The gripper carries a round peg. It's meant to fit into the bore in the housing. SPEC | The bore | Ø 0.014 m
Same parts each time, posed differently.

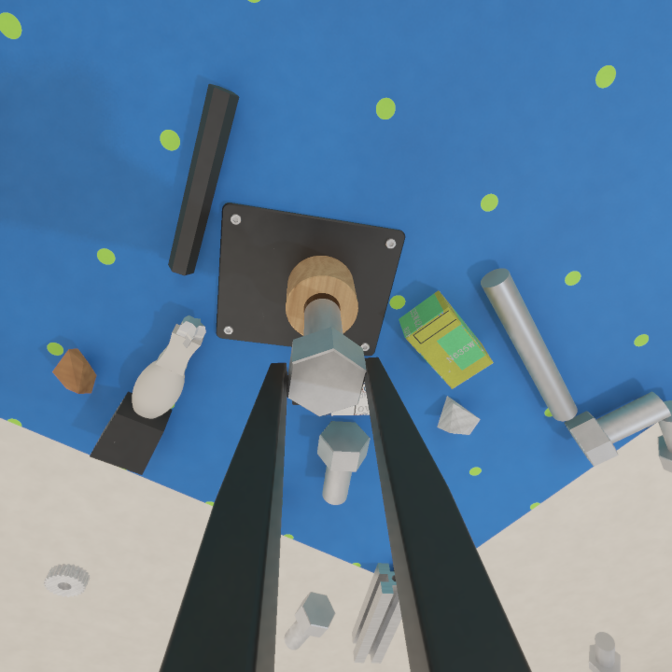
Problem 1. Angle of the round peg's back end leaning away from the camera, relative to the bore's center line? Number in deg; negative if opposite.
0
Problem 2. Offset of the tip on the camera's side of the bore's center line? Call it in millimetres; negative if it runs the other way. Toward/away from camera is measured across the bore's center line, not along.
0.0
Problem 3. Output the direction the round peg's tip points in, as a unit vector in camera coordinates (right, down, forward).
[-0.05, -0.52, 0.85]

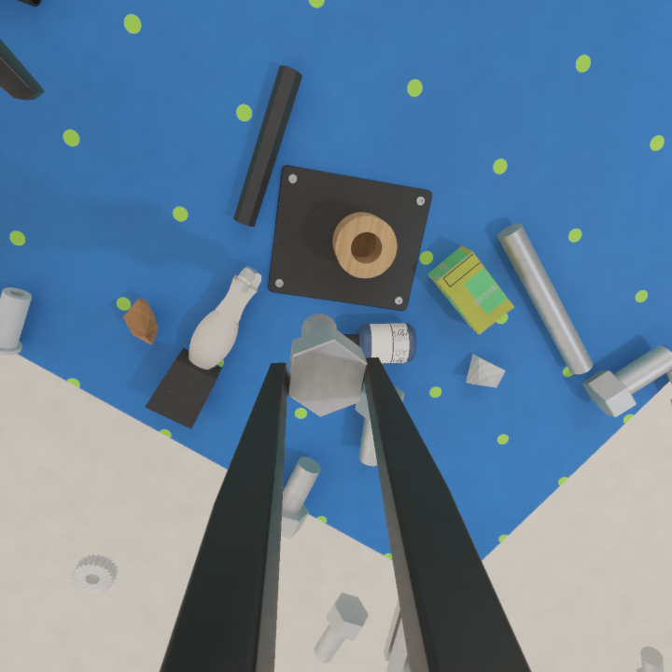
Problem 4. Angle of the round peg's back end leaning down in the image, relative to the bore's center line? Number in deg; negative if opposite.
0
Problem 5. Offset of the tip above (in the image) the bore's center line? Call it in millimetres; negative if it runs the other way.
-24.6
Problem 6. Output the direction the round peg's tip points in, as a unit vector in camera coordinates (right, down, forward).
[-0.09, -0.35, 0.93]

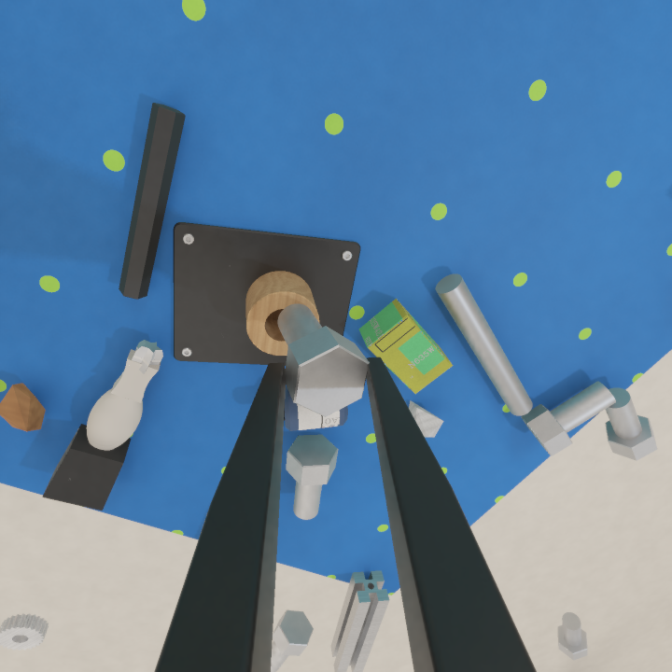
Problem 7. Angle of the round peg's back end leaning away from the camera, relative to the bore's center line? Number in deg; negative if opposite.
0
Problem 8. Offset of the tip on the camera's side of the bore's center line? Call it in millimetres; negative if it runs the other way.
+2.7
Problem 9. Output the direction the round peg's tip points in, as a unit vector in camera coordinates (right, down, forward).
[-0.33, -0.46, 0.83]

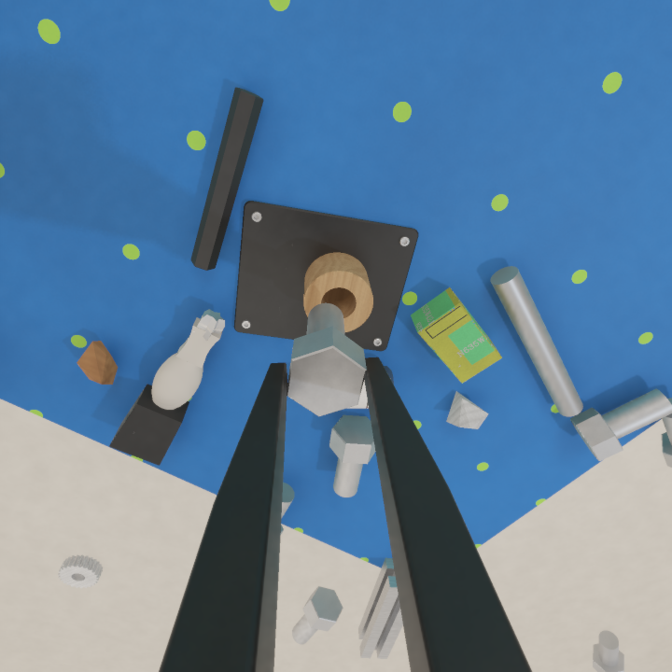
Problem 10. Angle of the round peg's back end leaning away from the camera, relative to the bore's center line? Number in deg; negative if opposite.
-3
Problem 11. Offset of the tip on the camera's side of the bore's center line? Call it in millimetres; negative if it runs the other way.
-0.4
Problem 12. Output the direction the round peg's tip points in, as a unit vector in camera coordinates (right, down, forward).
[-0.02, -0.47, 0.88]

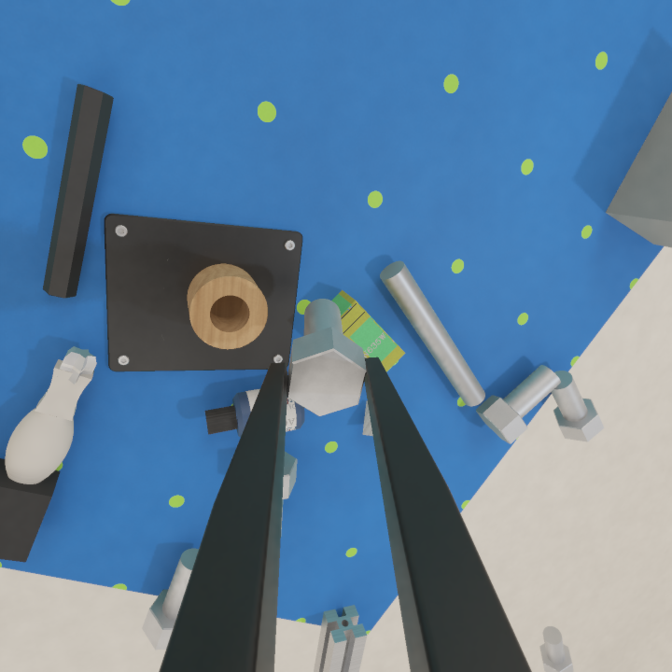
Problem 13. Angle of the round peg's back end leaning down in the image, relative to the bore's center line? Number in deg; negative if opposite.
+9
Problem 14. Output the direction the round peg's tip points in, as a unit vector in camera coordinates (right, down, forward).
[-0.05, -0.52, 0.85]

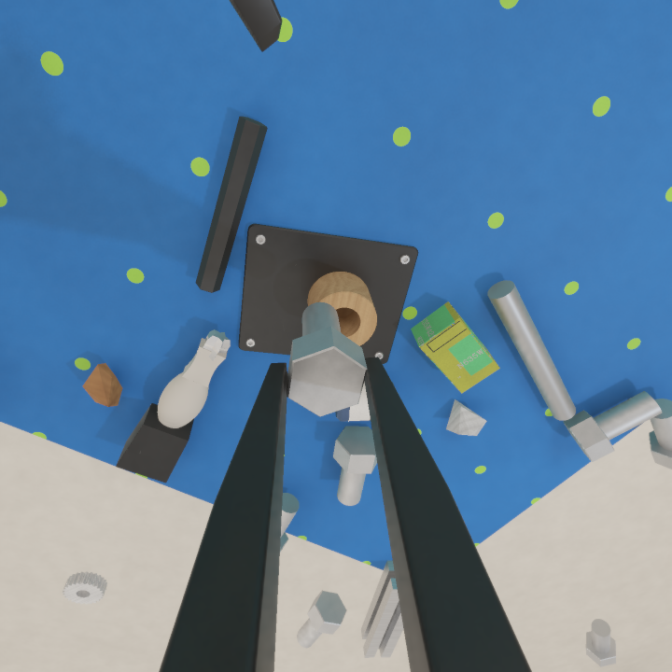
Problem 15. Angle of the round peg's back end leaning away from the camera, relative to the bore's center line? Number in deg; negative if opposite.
-3
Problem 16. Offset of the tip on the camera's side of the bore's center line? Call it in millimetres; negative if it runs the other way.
+9.8
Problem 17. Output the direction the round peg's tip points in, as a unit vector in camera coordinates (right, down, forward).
[-0.08, -0.48, 0.87]

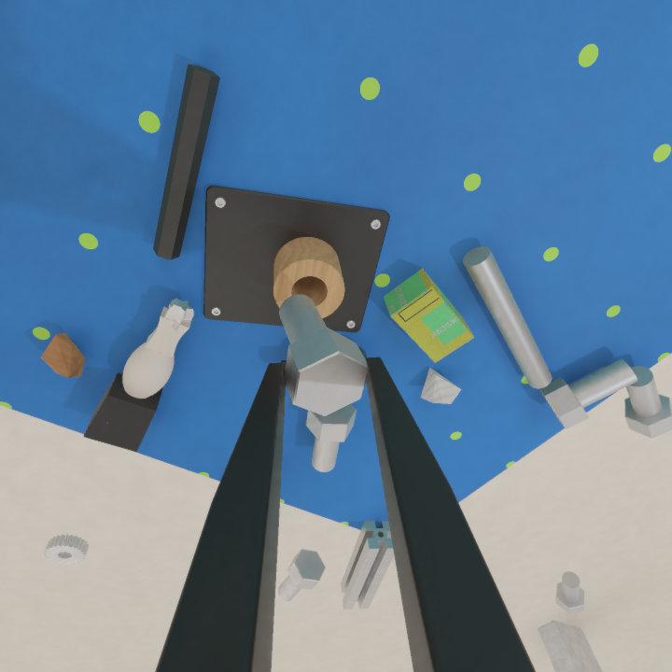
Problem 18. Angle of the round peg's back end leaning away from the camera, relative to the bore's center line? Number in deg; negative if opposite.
0
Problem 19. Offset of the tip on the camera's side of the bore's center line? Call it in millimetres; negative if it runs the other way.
-0.2
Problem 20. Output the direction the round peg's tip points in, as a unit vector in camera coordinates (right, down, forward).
[-0.30, -0.57, 0.77]

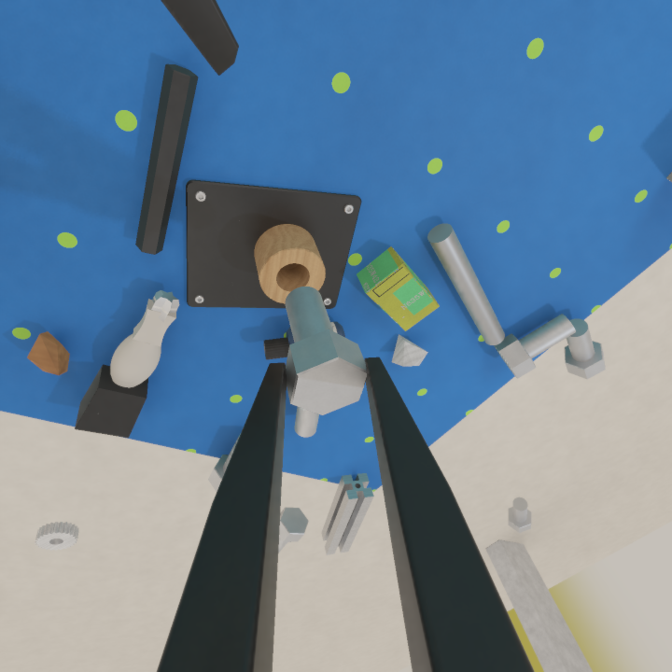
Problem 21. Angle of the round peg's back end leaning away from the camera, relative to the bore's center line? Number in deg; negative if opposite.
0
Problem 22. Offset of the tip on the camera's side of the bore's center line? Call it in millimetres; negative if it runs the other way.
+7.1
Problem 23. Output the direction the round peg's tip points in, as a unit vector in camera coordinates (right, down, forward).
[-0.23, -0.66, 0.72]
